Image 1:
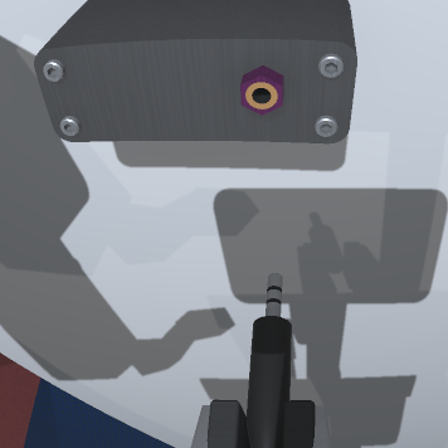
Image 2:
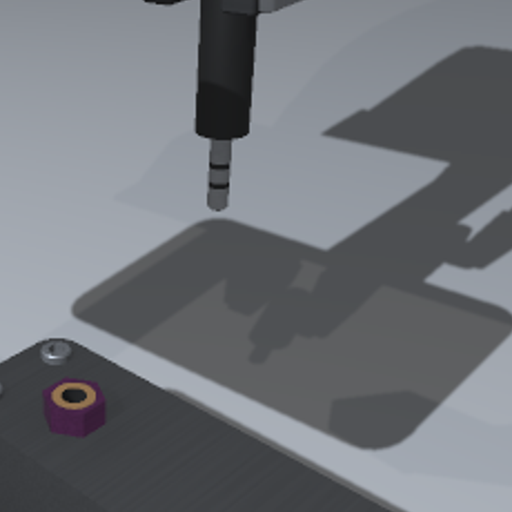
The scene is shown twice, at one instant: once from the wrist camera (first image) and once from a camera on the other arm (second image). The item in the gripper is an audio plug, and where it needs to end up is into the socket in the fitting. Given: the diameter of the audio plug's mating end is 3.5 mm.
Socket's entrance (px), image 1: [261, 95]
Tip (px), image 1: [275, 275]
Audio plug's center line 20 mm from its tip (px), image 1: [271, 349]
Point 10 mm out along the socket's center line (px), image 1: [256, 123]
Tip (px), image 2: [217, 208]
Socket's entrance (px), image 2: [74, 395]
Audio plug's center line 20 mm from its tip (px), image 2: [223, 95]
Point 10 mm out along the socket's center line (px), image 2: [72, 340]
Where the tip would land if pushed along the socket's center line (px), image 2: [212, 295]
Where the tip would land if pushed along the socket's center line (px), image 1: [279, 222]
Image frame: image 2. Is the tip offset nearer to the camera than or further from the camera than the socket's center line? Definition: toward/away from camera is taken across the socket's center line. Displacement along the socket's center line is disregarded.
Further
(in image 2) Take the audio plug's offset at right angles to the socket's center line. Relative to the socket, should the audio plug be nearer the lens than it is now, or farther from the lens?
Nearer
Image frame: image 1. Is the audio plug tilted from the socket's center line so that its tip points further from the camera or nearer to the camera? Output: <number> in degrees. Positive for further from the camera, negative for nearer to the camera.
0
